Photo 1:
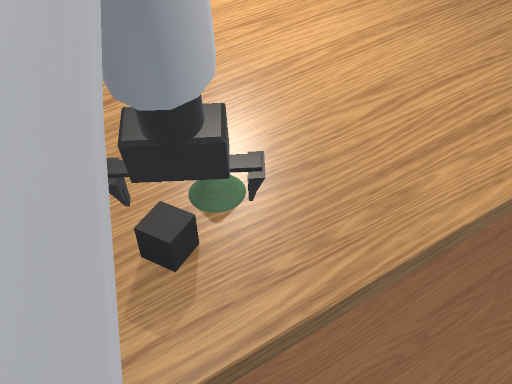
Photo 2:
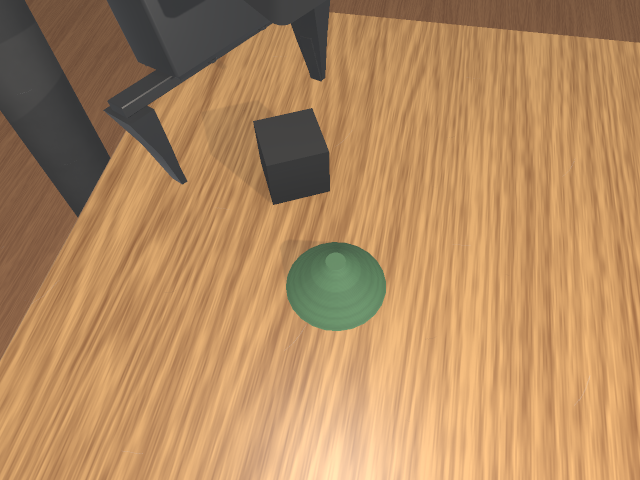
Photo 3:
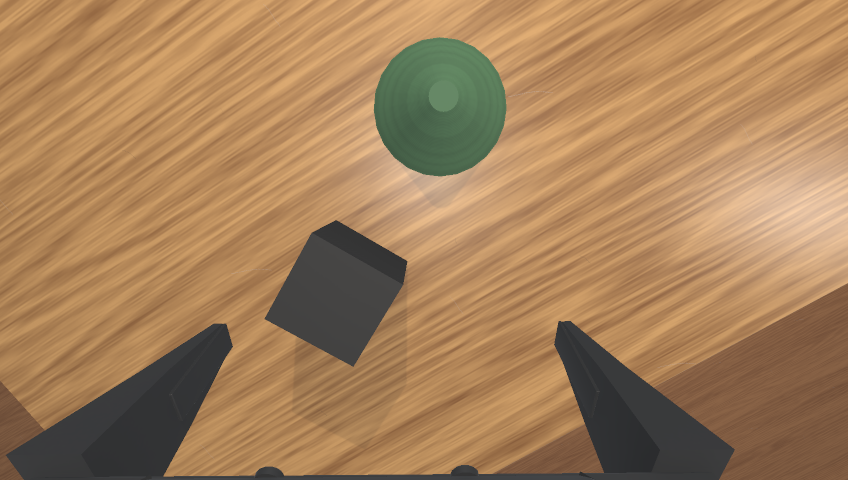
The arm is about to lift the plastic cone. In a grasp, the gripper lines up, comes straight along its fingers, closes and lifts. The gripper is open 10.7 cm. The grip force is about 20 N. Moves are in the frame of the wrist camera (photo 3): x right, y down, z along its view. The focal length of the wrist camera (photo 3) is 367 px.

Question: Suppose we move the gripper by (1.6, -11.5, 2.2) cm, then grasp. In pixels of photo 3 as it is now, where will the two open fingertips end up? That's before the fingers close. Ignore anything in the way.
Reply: (300, 22) and (575, 21)

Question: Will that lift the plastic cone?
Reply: No
